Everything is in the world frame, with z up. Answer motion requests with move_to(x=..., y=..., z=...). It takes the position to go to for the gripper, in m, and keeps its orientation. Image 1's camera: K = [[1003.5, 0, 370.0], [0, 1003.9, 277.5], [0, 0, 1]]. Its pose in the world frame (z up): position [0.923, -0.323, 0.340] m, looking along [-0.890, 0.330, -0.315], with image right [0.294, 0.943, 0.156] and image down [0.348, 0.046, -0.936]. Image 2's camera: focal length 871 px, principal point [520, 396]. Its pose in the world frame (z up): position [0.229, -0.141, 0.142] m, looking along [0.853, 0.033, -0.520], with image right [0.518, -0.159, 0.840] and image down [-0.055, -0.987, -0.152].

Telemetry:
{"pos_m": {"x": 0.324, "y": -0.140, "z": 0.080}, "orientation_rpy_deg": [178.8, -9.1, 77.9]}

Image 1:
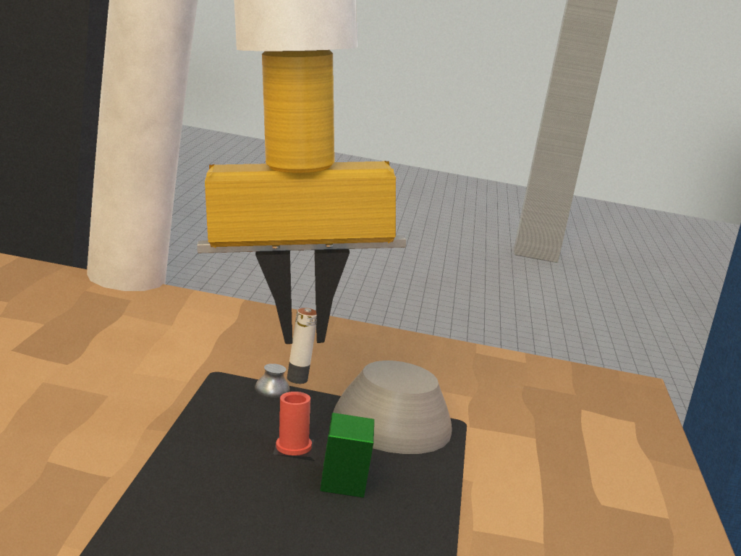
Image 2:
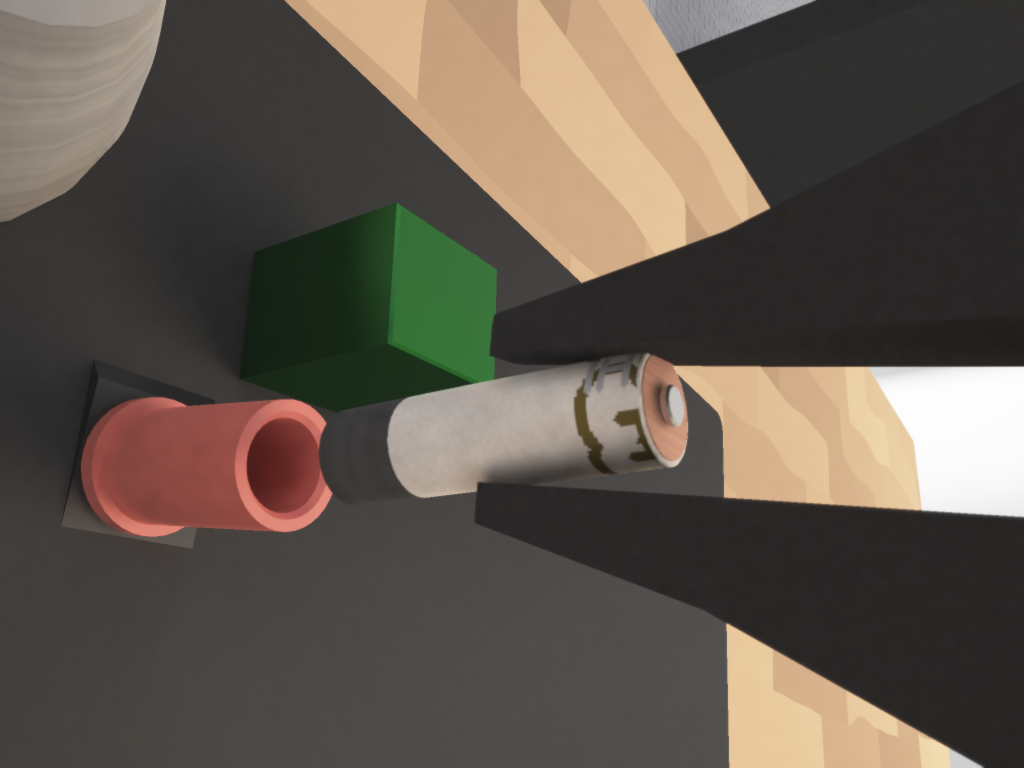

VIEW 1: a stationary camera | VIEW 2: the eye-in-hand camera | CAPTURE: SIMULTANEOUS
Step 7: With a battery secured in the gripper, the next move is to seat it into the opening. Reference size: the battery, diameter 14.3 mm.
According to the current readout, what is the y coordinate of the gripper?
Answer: -0.140 m
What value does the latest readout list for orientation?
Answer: [178.8, -9.1, 77.9]
